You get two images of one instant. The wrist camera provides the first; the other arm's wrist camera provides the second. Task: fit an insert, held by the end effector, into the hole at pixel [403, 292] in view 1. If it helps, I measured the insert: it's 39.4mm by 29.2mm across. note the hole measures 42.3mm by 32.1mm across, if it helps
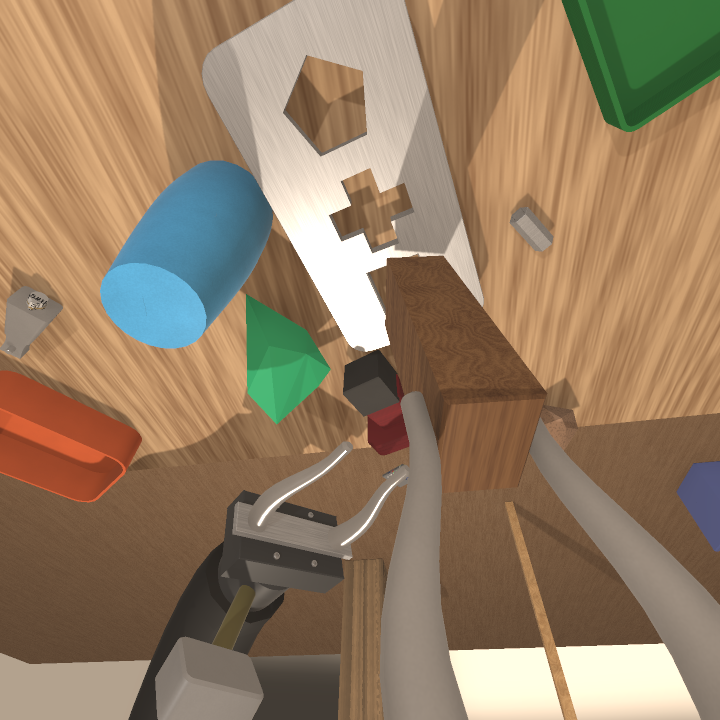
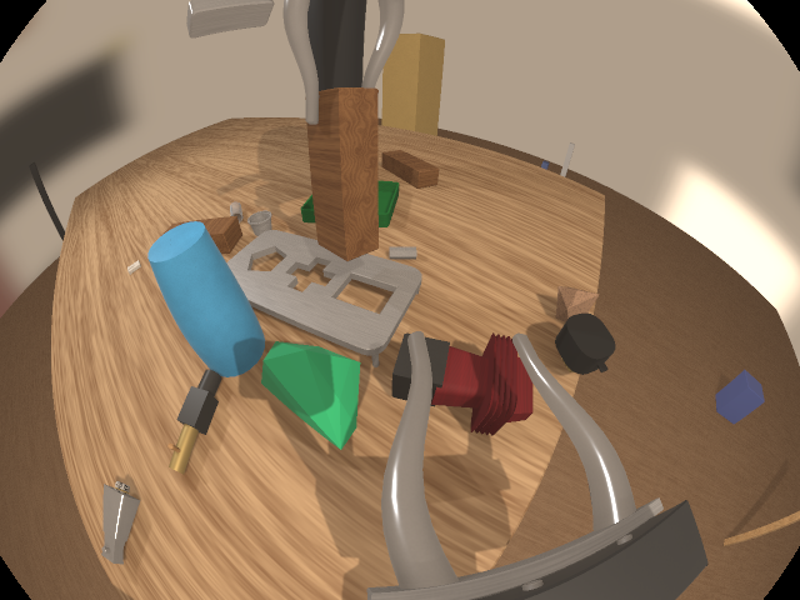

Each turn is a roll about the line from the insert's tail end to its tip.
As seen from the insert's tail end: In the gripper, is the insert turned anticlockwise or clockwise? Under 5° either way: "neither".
Anticlockwise
